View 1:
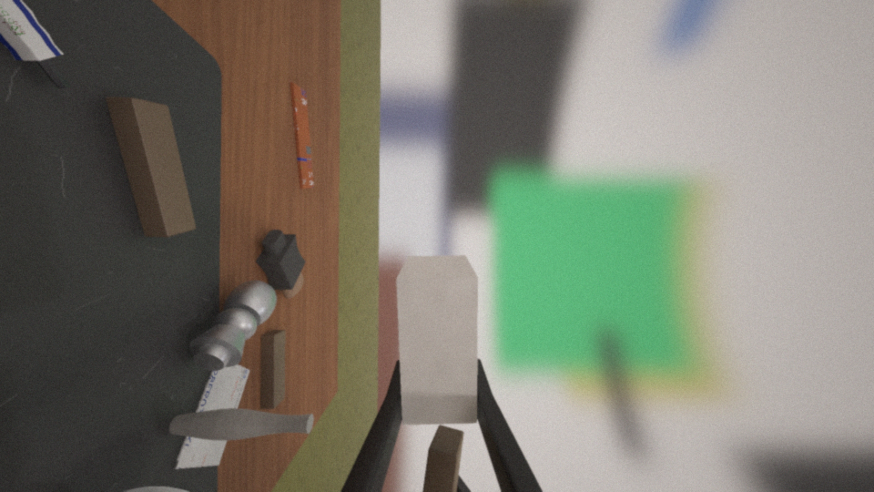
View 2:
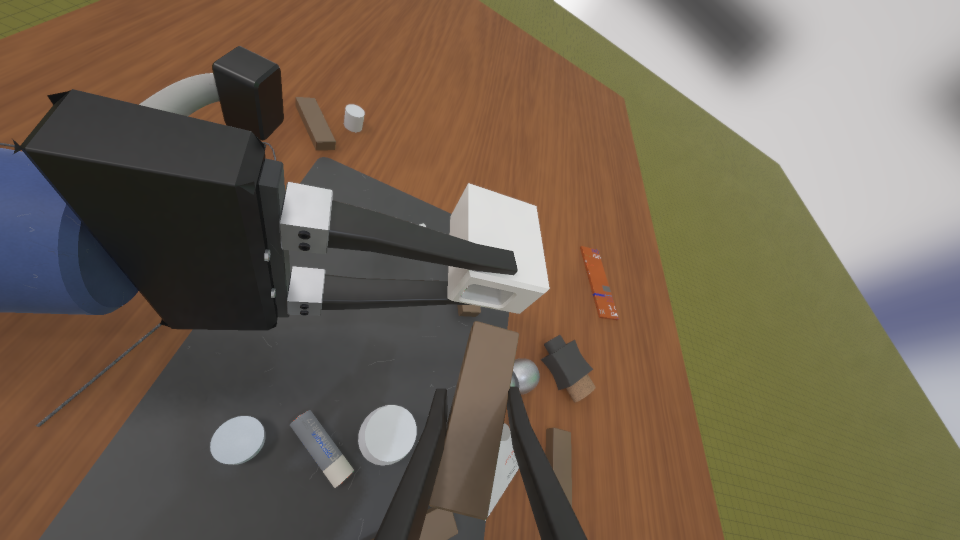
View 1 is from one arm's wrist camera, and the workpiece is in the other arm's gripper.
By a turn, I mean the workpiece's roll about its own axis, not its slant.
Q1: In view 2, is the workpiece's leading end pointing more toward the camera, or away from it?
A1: Away
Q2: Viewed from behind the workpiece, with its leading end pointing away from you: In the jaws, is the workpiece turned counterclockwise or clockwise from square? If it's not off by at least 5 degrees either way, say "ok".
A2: Clockwise
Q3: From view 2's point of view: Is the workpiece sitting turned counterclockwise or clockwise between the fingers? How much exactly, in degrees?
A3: Clockwise, 10 degrees
